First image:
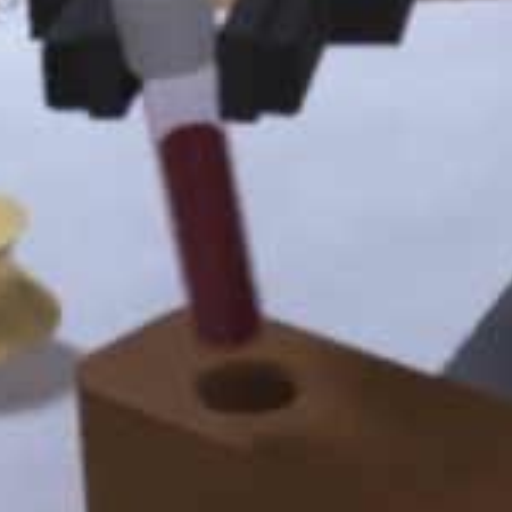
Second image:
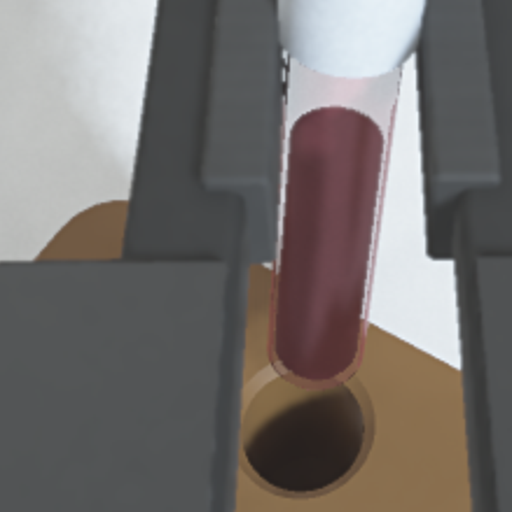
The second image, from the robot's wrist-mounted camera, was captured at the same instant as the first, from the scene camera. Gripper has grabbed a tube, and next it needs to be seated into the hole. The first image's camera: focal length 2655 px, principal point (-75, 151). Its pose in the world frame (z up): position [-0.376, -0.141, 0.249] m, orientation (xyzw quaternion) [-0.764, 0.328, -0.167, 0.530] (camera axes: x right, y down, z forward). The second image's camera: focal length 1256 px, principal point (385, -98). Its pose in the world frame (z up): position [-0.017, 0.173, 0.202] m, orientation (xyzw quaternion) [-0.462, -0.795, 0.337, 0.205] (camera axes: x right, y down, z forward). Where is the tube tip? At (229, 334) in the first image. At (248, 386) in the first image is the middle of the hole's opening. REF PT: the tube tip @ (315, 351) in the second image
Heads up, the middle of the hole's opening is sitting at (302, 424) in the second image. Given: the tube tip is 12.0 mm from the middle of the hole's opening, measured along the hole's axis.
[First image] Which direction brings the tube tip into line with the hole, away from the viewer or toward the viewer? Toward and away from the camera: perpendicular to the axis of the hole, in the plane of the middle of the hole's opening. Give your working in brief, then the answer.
The first image: bottom at (229, 334), hole at (248, 386)
The second image: bottom at (315, 351), hole at (302, 424)
Let g be the gap along the axis, d the offset away from the first image's camera, and s the offset to the right in the first image
s ≈ -2.7 mm
In the first image it looks 8.8 mm out along the axis: 0.88 g + 0.47 d = 8.8
In the second image it looks 8.6 mm out along the axis: 0.4 g - 0.91 d - 0.1 s = 8.6
Solving: g = 12.1 mm, d = -3.9 mm
So: away

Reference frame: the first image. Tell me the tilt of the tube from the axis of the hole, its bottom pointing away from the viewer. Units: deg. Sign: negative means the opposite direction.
9

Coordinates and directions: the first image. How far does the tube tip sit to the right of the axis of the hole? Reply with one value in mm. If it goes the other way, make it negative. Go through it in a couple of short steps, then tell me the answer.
Bottom at (229, 334), hole at (248, 386)
Gap along the axis ≈ 12.0 mm
Pushed straight in, it lands at (233, 398)
Its miss has a component of 16.1 px to the left
Scale that way ≈ 5.94 px/mm
Offset = 16.1 / 5.94 = 2.7 mm
So: -2.7

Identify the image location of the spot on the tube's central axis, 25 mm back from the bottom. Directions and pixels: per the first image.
(205, 209)

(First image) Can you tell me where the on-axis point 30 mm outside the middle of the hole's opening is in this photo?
(240, 225)

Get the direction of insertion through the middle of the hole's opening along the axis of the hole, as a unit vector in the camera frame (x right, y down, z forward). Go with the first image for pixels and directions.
[0.09, 0.92, 0.38]

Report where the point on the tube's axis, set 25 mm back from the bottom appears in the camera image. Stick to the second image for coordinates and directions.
(328, 219)

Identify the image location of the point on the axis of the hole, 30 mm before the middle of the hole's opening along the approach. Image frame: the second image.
(294, 313)

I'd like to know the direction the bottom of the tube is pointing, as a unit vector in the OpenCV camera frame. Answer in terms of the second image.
[-0.09, 0.83, 0.55]

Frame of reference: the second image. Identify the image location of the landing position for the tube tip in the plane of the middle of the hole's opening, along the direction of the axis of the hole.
(317, 393)
